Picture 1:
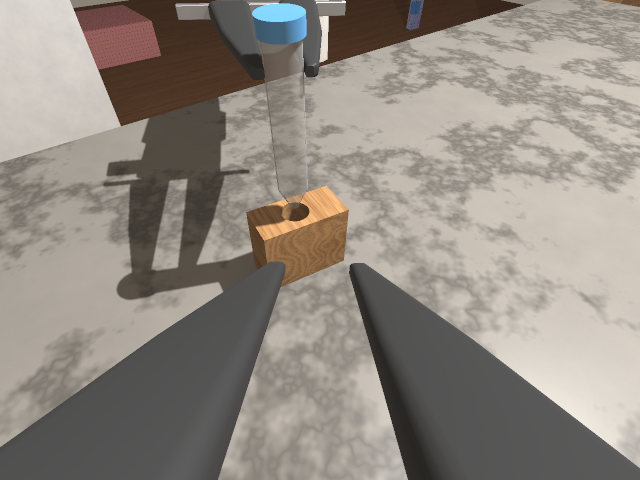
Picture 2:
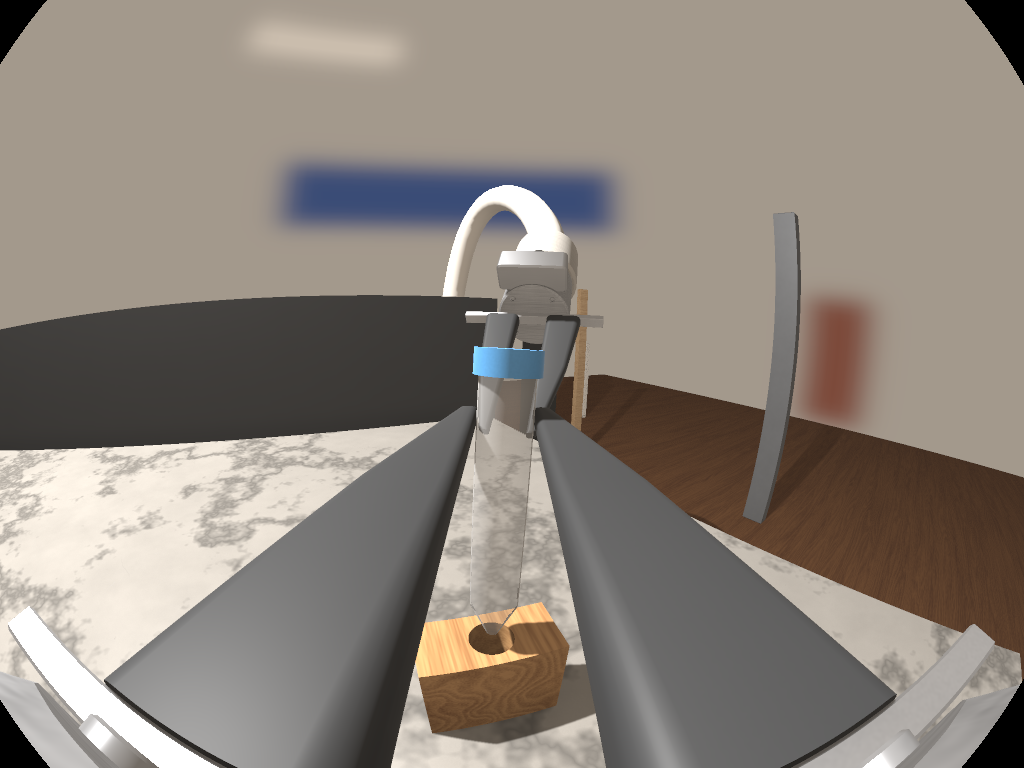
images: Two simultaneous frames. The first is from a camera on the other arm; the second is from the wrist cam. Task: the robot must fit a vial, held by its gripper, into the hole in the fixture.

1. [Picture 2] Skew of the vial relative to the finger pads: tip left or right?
left
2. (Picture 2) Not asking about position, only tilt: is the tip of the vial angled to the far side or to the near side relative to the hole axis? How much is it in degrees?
near side, 4°
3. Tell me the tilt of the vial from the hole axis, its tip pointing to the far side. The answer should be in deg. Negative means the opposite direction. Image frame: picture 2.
-4
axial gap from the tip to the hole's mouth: 4.9 mm
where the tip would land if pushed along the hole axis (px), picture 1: [294, 211]
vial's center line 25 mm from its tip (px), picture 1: [292, 178]
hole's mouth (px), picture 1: [295, 211]
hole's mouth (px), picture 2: [491, 638]
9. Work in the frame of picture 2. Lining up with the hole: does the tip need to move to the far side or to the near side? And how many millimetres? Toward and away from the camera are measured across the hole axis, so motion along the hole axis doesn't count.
far side, 0.1 mm
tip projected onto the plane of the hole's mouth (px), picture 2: [492, 638]
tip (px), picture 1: [294, 206]
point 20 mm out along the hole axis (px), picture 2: [491, 608]
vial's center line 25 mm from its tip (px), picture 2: [494, 589]
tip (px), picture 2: [492, 631]
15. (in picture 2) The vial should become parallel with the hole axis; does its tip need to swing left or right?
right
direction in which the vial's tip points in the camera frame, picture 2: [-0.06, 0.99, 0.10]
